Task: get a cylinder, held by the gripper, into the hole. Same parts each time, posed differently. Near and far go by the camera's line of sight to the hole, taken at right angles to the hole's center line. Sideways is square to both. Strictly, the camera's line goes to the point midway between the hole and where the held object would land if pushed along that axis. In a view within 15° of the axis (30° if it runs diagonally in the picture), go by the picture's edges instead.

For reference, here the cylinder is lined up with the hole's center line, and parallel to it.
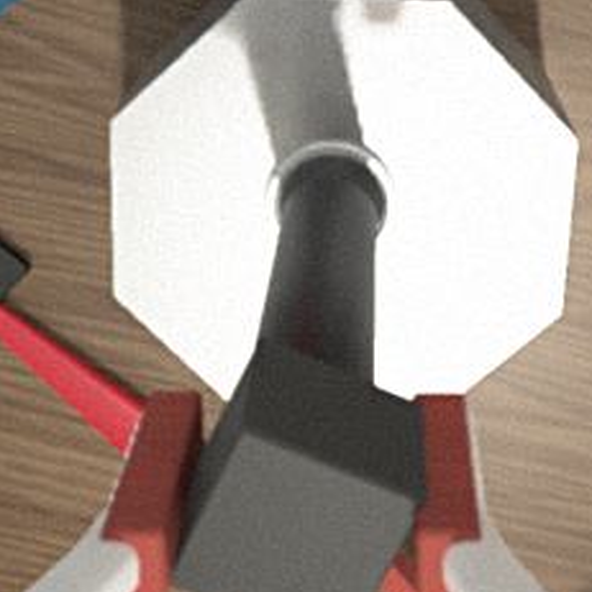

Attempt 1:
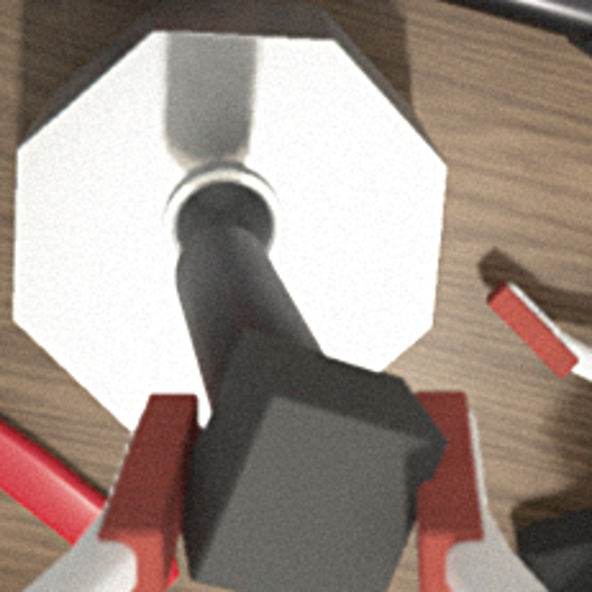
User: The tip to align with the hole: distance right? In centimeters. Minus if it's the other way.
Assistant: 0.0
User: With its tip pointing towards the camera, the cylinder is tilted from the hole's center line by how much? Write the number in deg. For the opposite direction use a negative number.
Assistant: -5.1
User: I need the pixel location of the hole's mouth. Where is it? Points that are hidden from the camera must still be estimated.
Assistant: (224, 229)
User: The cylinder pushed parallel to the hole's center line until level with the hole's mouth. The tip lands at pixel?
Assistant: (224, 219)

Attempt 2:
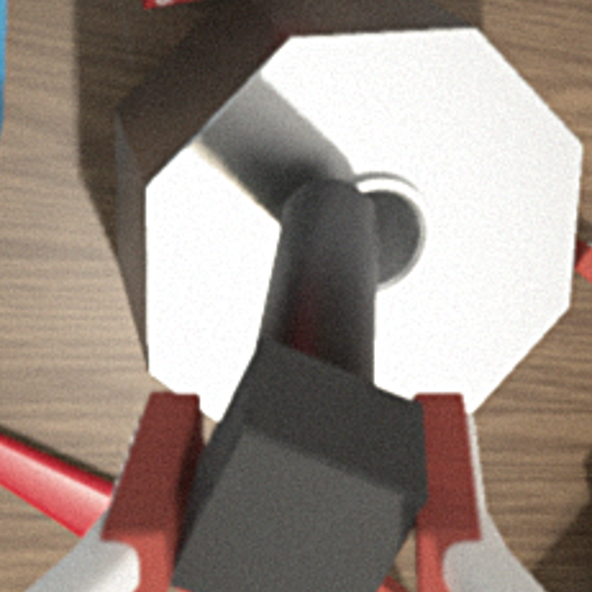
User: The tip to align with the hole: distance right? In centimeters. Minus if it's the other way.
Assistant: 0.4
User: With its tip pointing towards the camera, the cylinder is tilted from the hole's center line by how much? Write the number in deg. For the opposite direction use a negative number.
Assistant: -11.5
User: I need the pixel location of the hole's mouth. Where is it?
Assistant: (374, 241)
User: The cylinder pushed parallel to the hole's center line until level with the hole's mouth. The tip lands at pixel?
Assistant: (322, 215)

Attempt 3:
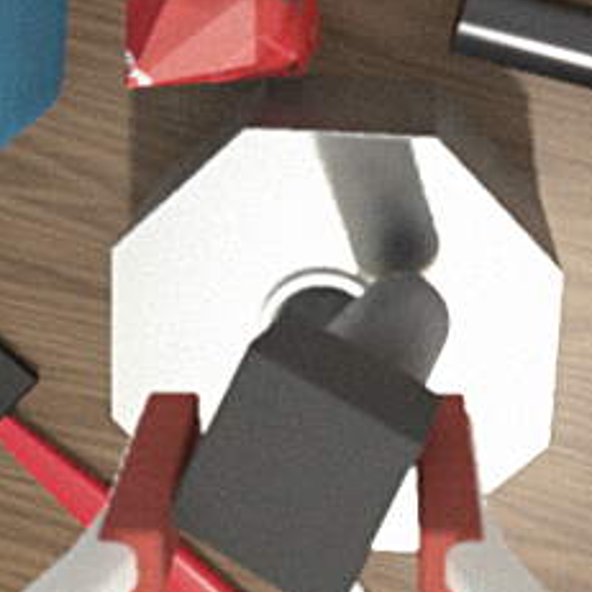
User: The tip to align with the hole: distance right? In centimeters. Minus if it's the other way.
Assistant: -1.4
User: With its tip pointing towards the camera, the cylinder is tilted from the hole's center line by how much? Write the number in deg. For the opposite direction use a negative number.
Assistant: -13.0
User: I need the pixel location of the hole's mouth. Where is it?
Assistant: (322, 335)
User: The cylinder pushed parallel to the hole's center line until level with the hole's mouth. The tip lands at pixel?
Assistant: (404, 295)

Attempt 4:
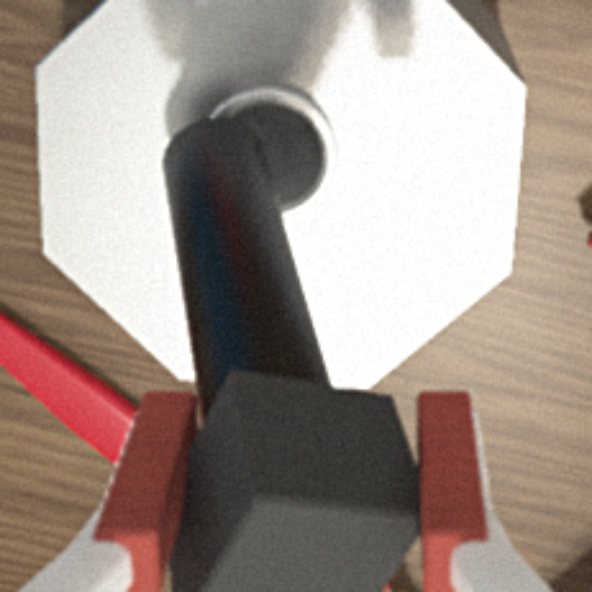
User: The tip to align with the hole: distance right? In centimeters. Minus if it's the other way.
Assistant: 0.9
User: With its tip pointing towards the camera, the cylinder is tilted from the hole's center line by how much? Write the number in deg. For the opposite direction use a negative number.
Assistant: 8.5
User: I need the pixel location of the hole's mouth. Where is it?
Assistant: (267, 158)
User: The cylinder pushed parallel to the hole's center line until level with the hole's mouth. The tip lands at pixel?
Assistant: (217, 150)

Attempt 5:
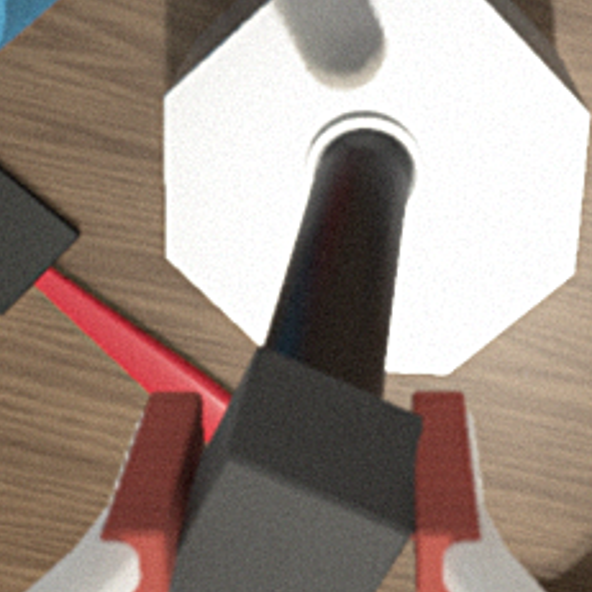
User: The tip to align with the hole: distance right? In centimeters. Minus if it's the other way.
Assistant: 0.1
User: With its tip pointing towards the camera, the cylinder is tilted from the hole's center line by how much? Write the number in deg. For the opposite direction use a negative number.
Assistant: 6.2
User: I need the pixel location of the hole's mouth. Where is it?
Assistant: (365, 175)
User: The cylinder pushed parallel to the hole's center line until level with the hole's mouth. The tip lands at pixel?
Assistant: (362, 133)

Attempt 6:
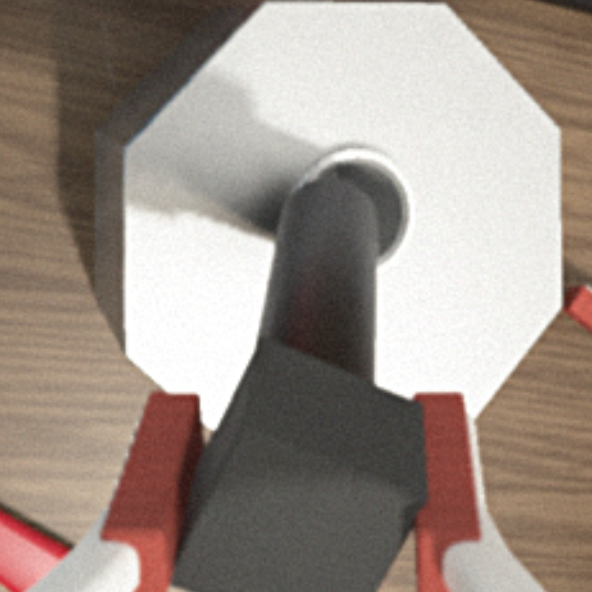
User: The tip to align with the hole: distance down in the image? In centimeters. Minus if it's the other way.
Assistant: -0.3
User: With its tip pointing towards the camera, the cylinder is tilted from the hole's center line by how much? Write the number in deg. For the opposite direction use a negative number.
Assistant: -12.0
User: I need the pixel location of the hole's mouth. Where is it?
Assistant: (355, 216)
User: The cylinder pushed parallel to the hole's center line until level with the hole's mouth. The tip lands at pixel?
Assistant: (322, 220)
